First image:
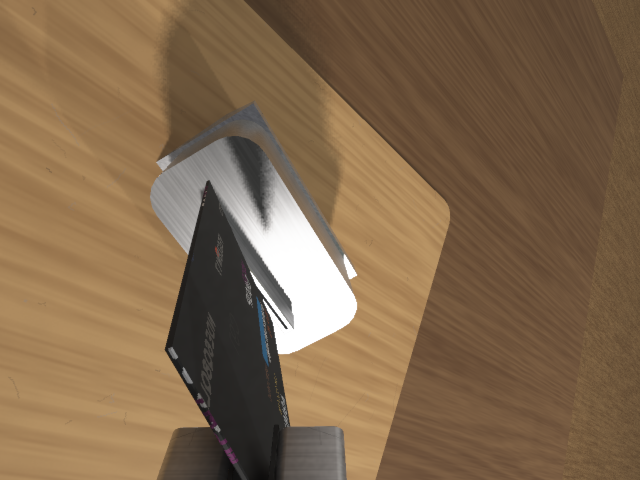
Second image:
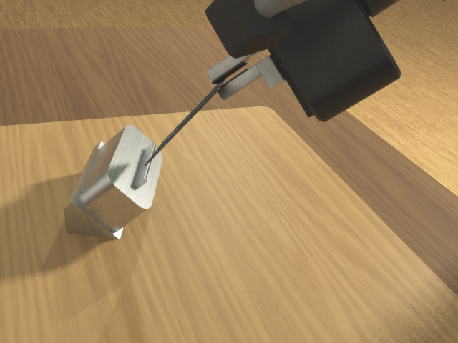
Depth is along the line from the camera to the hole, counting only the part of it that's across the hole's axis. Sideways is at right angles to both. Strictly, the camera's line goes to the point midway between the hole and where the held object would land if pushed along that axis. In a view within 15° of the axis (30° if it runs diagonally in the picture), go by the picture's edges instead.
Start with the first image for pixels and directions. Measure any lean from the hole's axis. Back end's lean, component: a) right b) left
a
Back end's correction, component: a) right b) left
b
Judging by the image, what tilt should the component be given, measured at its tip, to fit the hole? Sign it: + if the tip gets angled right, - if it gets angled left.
5°
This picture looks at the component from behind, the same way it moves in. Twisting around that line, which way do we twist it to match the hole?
Counterclockwise.
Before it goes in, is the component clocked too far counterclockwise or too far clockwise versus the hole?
clockwise
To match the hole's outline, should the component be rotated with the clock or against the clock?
against
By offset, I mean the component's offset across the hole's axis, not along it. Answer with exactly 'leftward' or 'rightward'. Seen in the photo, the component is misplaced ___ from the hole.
leftward
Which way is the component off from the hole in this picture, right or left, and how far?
Left, 4 mm
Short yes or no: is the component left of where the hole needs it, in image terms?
Yes
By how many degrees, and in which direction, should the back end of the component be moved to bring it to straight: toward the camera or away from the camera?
5°, away from the camera
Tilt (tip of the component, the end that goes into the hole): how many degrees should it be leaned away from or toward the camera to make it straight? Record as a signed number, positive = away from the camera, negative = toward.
-5°
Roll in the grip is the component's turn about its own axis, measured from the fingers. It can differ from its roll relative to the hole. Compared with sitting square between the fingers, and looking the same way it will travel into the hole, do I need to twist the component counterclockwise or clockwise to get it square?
clockwise
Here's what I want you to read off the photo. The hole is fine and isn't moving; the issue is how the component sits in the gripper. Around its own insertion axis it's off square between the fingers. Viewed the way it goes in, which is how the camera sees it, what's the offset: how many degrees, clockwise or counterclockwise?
18 degrees counterclockwise
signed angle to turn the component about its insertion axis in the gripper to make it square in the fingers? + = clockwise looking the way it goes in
+18°
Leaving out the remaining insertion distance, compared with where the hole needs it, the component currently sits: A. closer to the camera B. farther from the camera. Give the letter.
A
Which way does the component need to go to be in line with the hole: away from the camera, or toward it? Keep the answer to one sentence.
It needs to go away from the camera.
